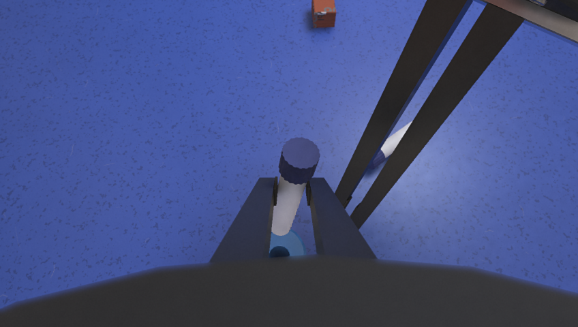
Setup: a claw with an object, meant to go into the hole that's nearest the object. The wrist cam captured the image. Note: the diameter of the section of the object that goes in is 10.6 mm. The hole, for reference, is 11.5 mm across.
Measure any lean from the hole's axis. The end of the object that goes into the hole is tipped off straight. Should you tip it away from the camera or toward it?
away
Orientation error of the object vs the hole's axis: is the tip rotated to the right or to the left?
left
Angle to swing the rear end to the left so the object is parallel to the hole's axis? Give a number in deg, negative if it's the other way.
8.7
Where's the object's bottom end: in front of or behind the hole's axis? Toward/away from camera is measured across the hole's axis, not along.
behind
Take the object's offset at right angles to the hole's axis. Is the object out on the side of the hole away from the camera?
Yes
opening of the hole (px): [279, 255]
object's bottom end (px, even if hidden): [279, 226]
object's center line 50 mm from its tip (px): [295, 171]
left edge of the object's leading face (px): [270, 226]
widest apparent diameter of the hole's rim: 21 px
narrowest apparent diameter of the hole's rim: 21 px
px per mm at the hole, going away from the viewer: 1.8
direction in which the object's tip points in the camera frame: [-0.14, 0.55, 0.83]
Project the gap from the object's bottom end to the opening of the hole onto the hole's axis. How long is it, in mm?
Can't tell exactly from nearly end-on: roughly 21 to 42 mm. A look from the side would help.
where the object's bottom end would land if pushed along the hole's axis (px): [281, 244]
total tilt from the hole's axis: 9.6°
